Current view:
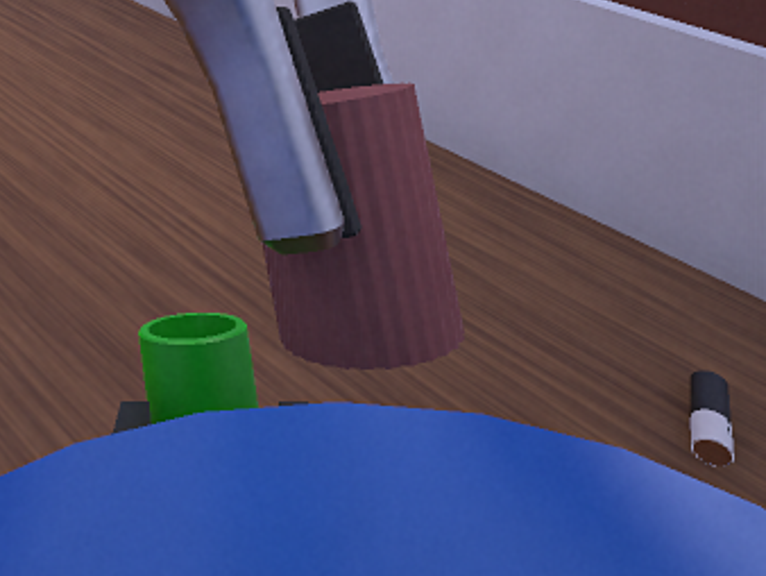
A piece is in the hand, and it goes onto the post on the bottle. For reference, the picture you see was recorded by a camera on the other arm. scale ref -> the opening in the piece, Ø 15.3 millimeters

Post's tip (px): (191, 326)
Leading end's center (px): (368, 333)
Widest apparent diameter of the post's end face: 108 px
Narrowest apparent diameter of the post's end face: 29 px
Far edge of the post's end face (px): (194, 312)
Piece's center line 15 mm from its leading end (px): (343, 205)
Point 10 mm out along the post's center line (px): (181, 251)
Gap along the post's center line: 1.0 mm
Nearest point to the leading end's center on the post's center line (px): (190, 318)
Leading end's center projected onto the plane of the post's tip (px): (369, 342)
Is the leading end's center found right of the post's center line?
Yes
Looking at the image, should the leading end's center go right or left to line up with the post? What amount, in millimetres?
21.1 mm left
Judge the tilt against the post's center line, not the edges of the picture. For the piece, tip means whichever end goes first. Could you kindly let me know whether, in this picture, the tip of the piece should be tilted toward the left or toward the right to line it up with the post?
The tip should be tilted toward the left.
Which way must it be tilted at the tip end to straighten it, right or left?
left
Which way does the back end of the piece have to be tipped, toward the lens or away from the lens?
Away from the lens
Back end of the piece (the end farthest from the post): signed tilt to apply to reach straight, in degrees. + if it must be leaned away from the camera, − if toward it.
5°
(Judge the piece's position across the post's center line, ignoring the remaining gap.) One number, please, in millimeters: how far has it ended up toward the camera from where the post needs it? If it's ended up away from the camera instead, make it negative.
+10.4 mm
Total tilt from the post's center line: 5 deg
